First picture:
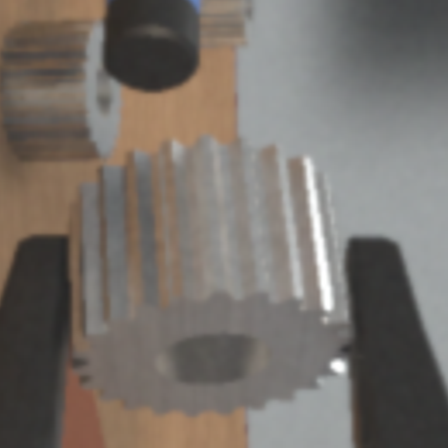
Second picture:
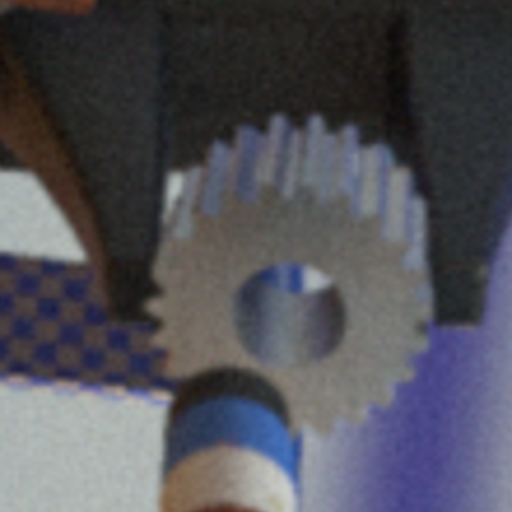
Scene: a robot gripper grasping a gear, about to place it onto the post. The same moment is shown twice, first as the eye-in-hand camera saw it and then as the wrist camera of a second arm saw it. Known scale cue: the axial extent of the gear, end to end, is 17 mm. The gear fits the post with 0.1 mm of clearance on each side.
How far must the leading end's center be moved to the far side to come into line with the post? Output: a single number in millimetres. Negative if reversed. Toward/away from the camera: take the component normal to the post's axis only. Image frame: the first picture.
-0.2
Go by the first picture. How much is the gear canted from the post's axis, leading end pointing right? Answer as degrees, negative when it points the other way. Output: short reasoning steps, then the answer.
Leading end at [201, 214]
10 mm back along its center line: [208, 299]
If it were straight, that would be at [200, 298]
The difference has a component of 8.5 px right
At about 10.15 px/mm, that's 8.5 / 10.15 = 0.8 mm
Its rear end leans asin(0.8 / 10) = 5° that way, so its leading end points left
Answer: -5
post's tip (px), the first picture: [150, 64]
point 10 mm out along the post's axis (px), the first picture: [147, 136]
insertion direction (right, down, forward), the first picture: [0.01, -0.85, 0.53]
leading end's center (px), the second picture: [288, 317]
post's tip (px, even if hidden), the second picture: [227, 419]
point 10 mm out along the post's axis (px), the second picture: [228, 366]
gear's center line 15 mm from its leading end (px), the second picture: [297, 250]
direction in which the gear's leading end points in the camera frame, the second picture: [-0.08, 0.60, -0.80]
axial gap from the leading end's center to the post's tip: 19.7 mm
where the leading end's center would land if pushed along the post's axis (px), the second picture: [294, 415]
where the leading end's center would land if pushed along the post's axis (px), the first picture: [202, 67]
